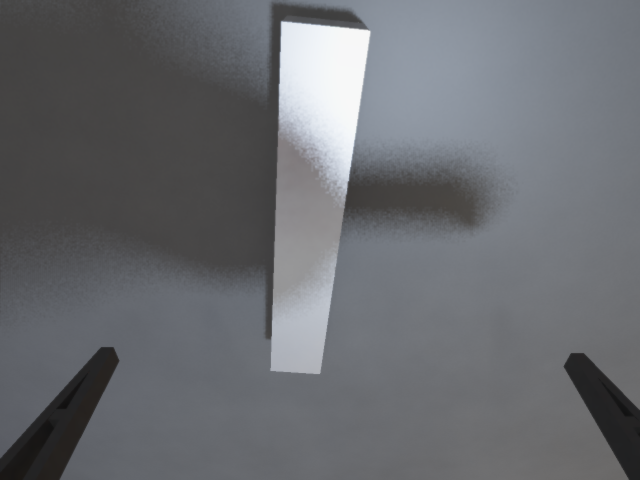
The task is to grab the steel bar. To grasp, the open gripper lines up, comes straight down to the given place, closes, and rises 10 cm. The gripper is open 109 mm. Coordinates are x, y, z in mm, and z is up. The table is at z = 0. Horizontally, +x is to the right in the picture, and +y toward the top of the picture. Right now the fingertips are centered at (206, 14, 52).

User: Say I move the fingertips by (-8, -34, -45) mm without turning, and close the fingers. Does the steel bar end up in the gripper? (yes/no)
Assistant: yes

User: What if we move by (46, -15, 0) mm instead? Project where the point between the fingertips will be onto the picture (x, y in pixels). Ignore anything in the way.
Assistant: (514, 396)

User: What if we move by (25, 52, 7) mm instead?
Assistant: (517, 169)

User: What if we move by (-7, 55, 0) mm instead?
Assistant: (309, 133)

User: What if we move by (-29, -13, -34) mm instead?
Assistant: (248, 299)

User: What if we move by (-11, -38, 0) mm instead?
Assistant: (301, 440)

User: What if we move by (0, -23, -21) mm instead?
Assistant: (336, 351)

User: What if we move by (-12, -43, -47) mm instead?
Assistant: (304, 331)
